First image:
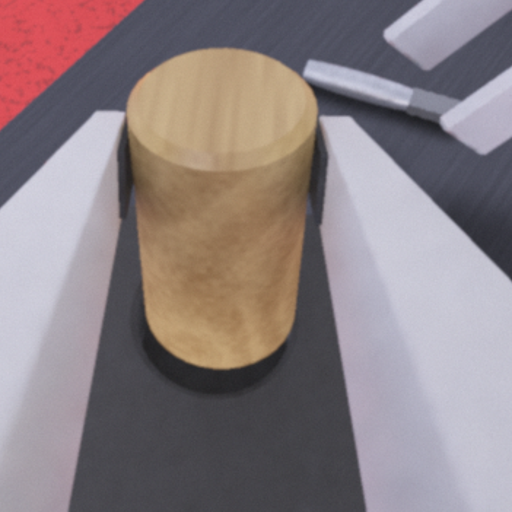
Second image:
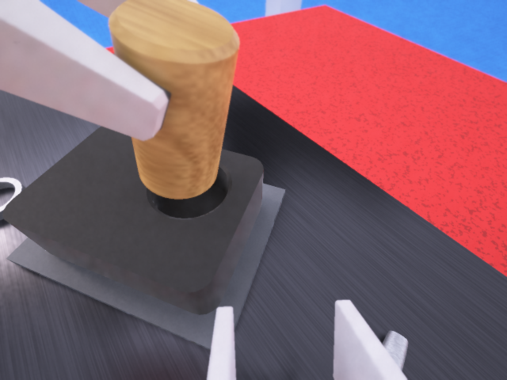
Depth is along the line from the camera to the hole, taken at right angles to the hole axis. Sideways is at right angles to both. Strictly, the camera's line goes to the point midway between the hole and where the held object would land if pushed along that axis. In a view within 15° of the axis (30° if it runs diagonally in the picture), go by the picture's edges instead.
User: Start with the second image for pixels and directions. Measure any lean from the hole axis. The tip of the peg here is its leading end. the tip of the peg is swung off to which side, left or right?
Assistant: left
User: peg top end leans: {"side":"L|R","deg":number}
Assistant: {"side":"R","deg":10}
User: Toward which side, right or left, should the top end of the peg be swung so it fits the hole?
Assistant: left
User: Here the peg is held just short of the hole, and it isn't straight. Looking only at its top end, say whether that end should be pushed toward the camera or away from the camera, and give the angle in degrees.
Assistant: Away from the camera, 7°
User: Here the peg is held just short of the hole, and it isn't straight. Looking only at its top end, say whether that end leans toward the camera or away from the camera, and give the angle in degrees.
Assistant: Toward the camera, 7°
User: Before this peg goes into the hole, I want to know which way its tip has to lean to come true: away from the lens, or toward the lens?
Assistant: Toward the lens
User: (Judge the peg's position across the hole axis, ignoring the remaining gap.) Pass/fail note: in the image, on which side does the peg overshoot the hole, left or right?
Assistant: Left
